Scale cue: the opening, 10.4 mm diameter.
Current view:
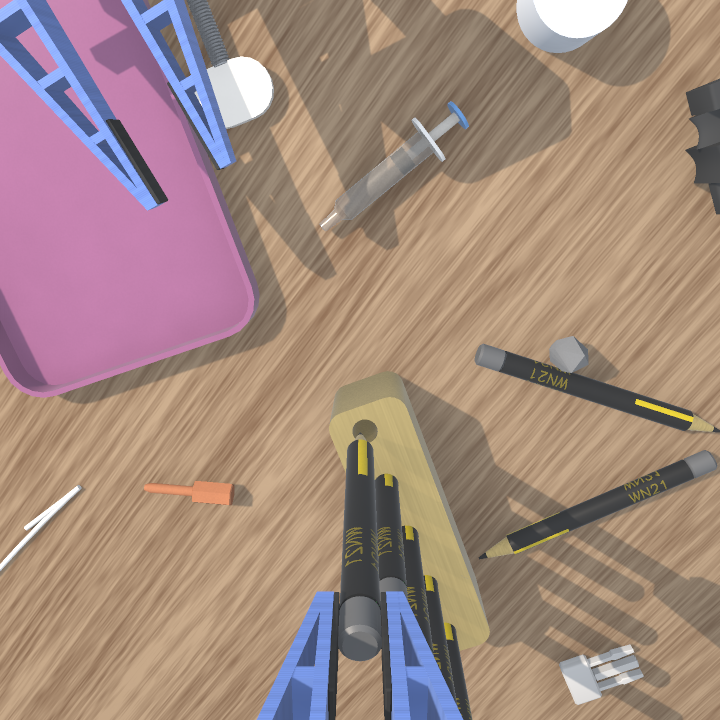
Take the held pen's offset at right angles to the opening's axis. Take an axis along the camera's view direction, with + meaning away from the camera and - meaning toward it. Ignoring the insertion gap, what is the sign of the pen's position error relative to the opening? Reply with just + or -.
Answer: -

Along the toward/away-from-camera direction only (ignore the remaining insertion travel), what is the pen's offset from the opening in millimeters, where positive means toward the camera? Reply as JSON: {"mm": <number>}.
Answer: {"mm": 0.9}

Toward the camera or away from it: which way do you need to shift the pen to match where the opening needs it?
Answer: Away

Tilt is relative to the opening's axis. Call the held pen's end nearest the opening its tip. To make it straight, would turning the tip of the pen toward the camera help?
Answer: No

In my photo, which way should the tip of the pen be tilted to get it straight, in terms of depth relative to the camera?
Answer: Away from the camera

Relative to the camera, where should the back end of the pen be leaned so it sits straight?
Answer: Toward the camera

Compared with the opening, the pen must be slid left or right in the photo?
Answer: Right

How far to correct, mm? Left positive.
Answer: -1.9 mm

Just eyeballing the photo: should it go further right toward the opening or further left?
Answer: It should go further right.
